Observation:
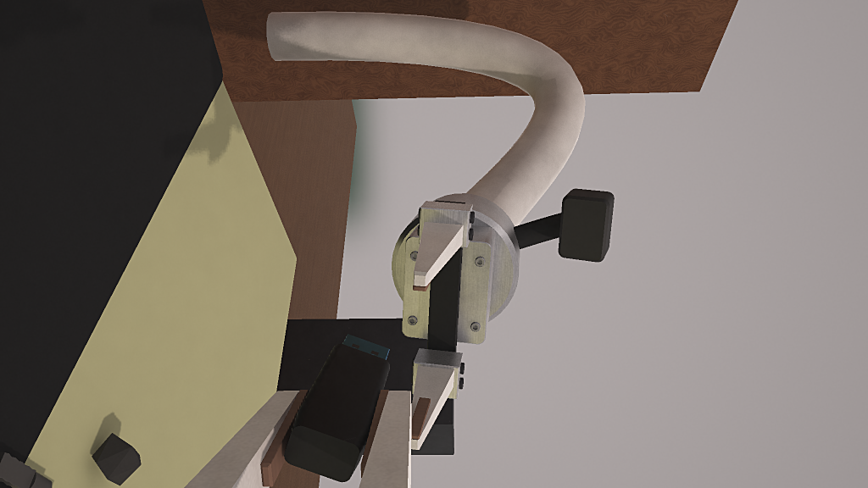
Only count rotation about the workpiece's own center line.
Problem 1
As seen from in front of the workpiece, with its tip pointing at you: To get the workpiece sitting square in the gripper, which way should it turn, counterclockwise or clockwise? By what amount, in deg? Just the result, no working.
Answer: Clockwise, 21 degrees
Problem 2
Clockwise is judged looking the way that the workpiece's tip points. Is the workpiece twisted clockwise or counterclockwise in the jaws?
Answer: Clockwise
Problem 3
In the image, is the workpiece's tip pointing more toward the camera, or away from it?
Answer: Away
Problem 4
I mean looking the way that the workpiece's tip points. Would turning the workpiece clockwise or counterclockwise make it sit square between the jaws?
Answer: Counterclockwise
